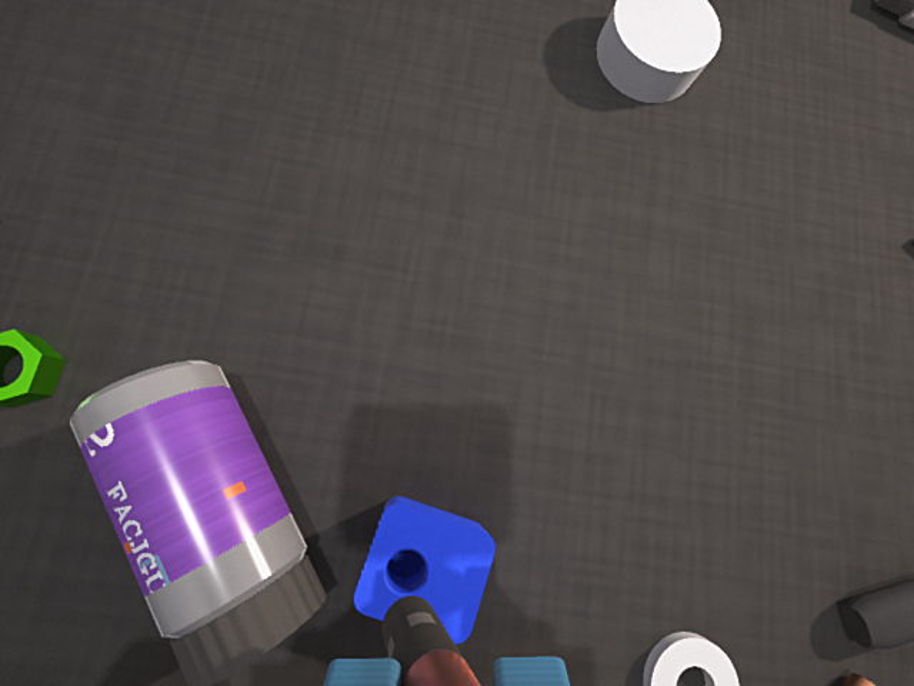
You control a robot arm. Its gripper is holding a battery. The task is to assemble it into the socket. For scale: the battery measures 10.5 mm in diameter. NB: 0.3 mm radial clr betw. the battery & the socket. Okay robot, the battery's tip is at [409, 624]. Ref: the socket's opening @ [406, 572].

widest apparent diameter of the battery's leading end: 58 px
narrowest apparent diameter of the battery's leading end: 50 px
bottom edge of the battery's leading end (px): [408, 653]
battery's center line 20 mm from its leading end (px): [430, 673]
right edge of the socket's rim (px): [426, 571]
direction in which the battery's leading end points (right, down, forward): [-0.26, 0.19, 0.95]

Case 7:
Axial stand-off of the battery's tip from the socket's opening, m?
Unclear when looking along the axis: about 0.0330 to 0.0480 m. A look from the side would help.
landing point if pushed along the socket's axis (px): [406, 571]

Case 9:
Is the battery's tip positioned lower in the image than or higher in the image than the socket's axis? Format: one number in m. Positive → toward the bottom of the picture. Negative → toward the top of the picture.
0.0000

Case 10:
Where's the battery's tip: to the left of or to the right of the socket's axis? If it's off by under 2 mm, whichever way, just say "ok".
ok
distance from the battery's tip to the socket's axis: 0.0000 m
